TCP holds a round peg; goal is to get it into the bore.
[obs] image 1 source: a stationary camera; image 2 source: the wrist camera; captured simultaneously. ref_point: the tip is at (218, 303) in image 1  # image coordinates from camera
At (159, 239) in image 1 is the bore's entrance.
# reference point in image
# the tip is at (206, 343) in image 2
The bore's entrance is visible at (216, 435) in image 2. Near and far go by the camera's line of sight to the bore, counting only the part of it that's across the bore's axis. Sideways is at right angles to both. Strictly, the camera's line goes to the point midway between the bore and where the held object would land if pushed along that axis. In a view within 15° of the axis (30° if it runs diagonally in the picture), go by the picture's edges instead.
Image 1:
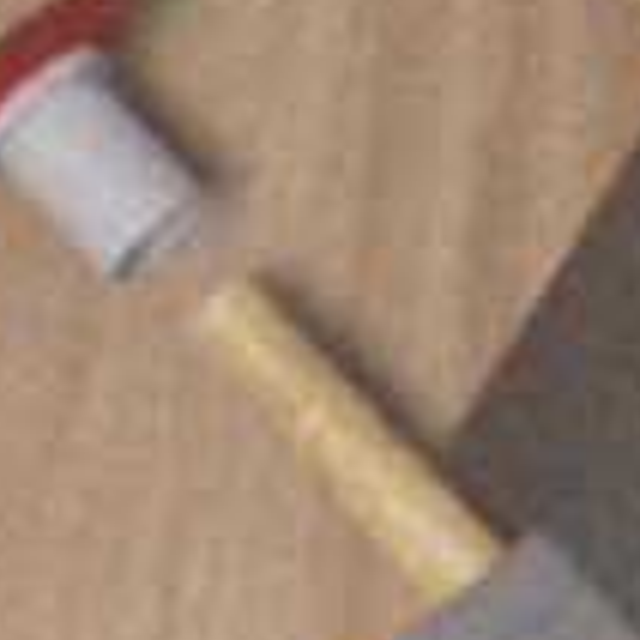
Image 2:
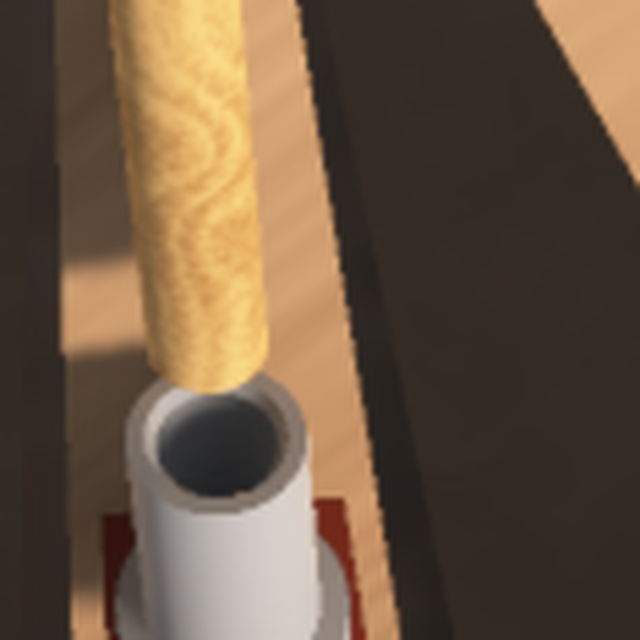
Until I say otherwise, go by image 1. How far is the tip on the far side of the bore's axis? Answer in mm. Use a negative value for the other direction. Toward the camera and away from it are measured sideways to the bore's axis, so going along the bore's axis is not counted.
0

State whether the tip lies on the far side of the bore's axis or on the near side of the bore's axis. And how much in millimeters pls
0 mm
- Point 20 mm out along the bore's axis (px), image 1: (304, 397)
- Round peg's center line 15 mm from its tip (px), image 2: (189, 163)
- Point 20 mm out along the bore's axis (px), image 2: (193, 203)
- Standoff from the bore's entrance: 8 mm
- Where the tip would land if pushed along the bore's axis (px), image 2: (215, 435)
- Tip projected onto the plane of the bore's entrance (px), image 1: (159, 239)

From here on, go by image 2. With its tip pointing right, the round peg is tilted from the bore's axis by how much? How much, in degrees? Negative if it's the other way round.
0

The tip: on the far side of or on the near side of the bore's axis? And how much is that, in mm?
0 mm

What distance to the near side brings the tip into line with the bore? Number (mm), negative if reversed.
0
